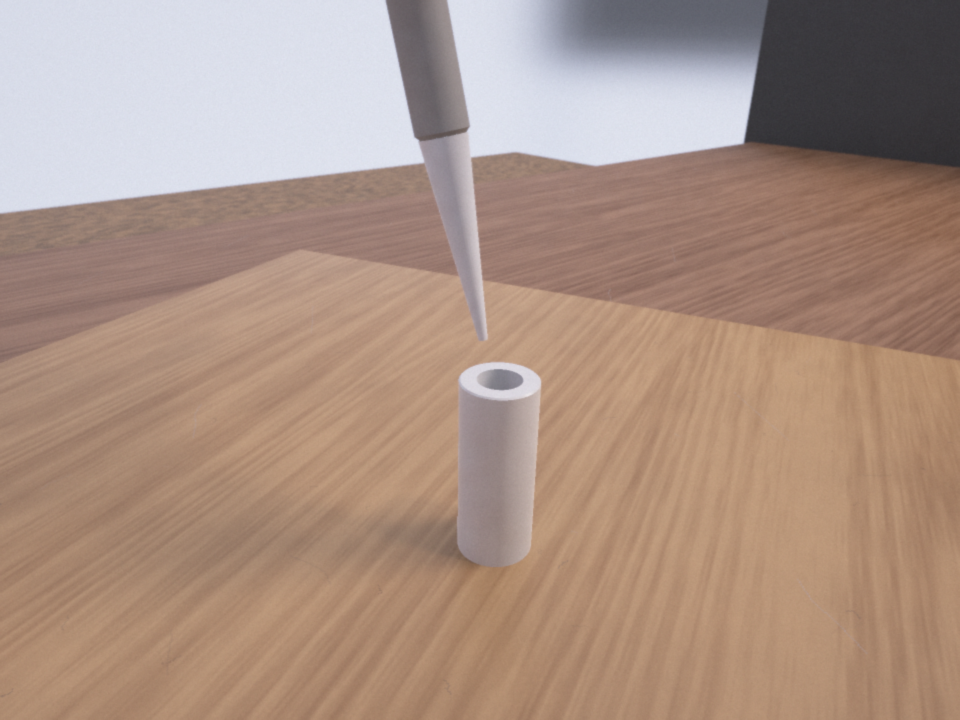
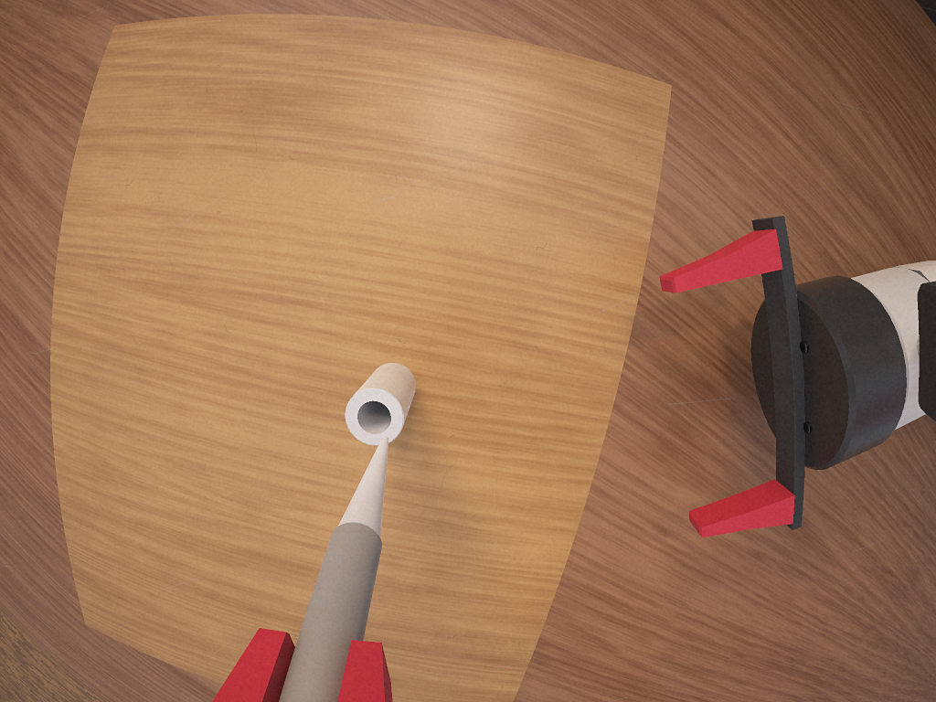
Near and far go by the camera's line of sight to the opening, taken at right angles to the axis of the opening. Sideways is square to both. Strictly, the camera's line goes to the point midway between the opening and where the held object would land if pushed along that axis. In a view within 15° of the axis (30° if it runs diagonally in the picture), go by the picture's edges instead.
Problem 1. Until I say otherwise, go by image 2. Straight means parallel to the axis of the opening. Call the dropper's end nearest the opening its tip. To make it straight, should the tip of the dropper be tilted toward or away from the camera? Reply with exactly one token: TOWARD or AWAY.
AWAY

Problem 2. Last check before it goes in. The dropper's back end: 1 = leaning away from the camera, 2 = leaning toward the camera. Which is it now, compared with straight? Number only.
1

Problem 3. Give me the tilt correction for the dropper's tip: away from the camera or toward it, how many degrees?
Away from the camera, 12°

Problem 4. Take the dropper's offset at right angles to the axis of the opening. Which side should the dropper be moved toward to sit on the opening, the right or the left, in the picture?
left
